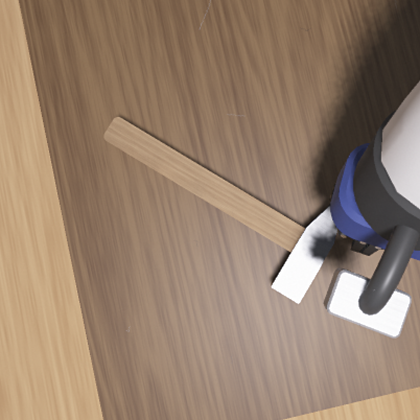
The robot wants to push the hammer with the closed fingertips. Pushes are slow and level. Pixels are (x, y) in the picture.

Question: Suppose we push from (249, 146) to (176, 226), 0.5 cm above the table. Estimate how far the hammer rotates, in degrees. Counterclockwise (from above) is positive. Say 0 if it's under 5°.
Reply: 31
